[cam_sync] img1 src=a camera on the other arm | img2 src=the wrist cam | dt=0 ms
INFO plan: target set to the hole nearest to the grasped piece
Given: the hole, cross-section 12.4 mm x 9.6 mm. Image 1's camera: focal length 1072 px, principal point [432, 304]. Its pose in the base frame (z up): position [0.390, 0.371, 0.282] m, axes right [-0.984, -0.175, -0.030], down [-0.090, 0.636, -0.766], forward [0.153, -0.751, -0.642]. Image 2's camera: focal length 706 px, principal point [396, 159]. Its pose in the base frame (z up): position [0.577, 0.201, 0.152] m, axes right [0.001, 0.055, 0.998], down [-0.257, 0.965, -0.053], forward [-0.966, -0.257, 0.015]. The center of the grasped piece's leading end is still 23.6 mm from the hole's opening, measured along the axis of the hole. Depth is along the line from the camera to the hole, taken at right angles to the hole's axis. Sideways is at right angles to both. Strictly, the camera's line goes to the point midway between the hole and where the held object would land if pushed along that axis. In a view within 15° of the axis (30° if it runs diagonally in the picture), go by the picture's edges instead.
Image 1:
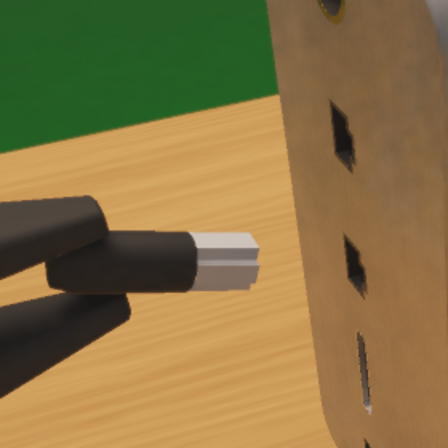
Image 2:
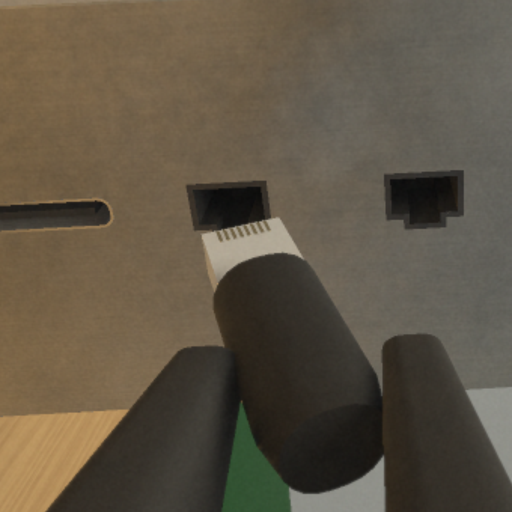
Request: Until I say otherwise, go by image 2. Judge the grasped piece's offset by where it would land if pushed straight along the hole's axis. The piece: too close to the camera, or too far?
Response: Too close
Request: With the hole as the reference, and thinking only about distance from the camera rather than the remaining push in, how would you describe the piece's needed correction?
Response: Further from the camera
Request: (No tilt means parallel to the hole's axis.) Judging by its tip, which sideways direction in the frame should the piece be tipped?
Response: Right
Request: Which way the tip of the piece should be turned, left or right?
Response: It should be turned to the right.
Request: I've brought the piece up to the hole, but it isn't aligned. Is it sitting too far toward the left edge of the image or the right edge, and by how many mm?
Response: The right edge, 4.2 mm
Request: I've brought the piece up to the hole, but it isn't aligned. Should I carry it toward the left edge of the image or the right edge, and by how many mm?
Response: The left edge, 4.2 mm
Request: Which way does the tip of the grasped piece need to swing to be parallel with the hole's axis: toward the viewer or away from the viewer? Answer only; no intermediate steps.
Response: toward
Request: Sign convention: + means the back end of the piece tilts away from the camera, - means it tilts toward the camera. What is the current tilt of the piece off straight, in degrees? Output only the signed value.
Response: -10
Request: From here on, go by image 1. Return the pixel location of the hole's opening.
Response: [353, 265]
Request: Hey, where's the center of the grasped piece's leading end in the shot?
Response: [250, 261]
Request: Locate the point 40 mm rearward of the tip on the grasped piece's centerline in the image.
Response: [74, 262]
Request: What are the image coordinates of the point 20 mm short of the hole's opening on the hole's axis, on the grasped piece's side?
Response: [277, 292]
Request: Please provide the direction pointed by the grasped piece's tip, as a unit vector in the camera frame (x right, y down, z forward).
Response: [0.84, -0.02, 0.54]
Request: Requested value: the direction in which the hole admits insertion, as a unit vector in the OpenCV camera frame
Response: [0.88, -0.33, 0.35]
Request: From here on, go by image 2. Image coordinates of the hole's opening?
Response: [229, 205]
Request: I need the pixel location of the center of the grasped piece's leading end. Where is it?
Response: [243, 244]
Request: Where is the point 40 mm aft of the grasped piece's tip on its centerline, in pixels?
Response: [320, 416]
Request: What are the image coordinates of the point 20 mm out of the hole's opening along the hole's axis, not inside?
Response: [206, 264]
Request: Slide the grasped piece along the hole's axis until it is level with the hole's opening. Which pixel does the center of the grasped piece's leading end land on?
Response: [264, 177]
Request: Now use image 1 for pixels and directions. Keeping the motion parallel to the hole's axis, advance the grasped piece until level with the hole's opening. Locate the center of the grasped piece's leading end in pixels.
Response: [341, 230]
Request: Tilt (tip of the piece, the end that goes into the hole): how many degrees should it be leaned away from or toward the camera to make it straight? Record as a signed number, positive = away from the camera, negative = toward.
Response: -12°
